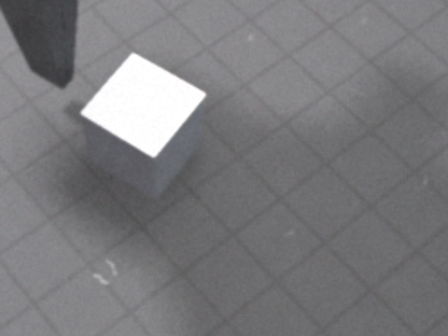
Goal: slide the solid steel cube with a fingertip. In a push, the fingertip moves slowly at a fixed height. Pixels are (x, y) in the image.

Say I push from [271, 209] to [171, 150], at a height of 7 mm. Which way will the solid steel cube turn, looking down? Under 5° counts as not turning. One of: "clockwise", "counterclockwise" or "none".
none
